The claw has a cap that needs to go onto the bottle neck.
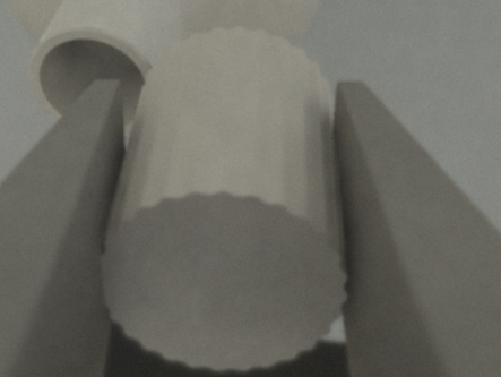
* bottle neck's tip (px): (92, 86)
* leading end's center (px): (236, 112)
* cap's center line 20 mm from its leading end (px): (226, 217)
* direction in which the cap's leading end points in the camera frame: [0.08, -0.57, 0.81]
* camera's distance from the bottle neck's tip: 11.6 cm
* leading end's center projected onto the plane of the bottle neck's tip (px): (240, 93)
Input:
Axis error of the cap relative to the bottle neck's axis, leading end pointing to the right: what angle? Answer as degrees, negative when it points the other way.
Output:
-4
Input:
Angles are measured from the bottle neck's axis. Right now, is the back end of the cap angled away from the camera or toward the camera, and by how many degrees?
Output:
Toward the camera, 4 degrees
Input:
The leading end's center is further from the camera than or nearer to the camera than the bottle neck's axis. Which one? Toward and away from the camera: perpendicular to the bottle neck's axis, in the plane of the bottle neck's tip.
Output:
nearer
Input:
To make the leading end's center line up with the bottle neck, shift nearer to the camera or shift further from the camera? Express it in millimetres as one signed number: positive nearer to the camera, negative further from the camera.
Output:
-7.0
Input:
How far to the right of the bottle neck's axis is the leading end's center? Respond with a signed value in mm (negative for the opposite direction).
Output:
18.5
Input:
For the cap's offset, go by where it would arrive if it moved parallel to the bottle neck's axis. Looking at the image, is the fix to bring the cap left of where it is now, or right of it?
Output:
The fix is to bring it left.
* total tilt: 6°
